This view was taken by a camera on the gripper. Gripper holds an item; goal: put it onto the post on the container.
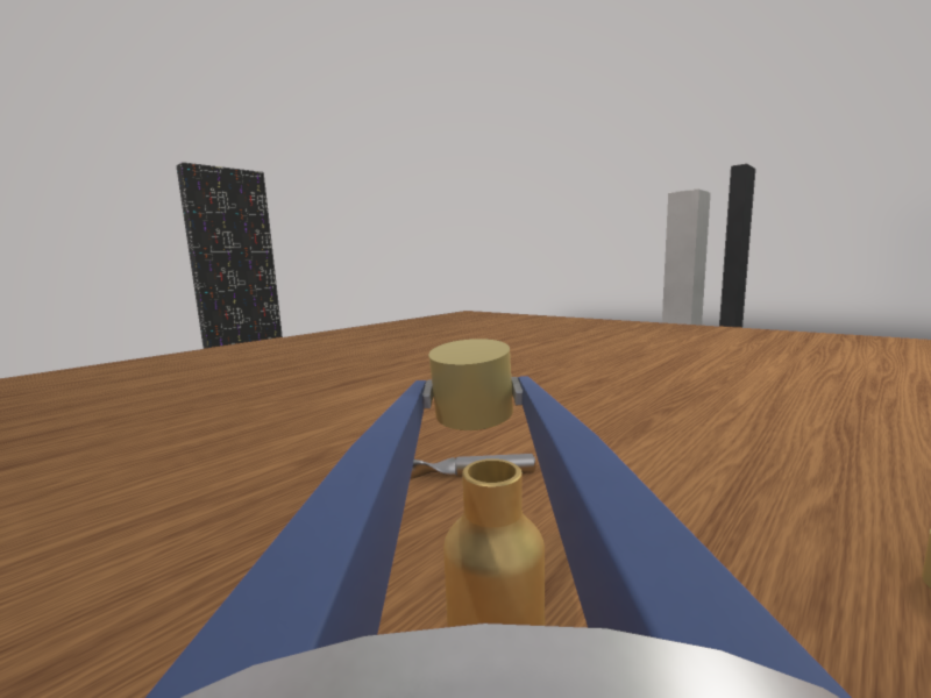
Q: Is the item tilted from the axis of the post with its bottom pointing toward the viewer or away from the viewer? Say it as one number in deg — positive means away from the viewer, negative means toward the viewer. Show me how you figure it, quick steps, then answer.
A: Bottom at (474, 412)
20 mm back along its center line: (469, 356)
If it were straight, that would be at (472, 354)
The difference has a component of 1.4 px toward the viewer
At about 0.63 px/mm, that's 1.4 / 0.63 = 2.2 mm
Its top leans asin(2.2 / 20) = 6° that way, so its bottom points away from the viewer
Final answer: 6

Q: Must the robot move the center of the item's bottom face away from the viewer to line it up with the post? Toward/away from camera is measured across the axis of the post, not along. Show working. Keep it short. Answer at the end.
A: Bottom at (474, 412), post at (491, 471)
Gap along the axis ≈ 20.1 mm
Pushed straight on, it lands at (476, 468)
Its miss has a component of 3.1 px away from the viewer
Scale that way ≈ 1.33 px/mm
Offset = 3.1 / 1.33 = 2.3 mm
Final answer: No

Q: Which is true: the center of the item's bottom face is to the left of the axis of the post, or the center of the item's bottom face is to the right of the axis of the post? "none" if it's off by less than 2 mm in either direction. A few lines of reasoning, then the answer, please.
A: Bottom at (474, 412), post at (491, 471)
Gap along the axis ≈ 20.1 mm
Pushed straight on, it lands at (476, 468)
Its miss has a component of 15.6 px to the left
Scale that way ≈ 2.93 px/mm
Offset = 15.6 / 2.93 = 5.3 mm
Final answer: Left

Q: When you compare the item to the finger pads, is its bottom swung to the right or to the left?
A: Right

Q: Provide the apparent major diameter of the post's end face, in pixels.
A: 57 px

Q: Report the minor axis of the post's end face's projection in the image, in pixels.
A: 26 px

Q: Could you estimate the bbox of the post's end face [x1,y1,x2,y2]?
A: [463, 458, 520, 484]

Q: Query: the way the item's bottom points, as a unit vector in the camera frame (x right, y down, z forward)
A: [0.08, 0.95, 0.30]

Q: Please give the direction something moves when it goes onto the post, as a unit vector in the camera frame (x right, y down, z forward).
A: [0.03, 0.98, 0.19]

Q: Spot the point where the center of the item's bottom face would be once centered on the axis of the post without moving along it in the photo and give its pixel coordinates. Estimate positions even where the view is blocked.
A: (490, 414)
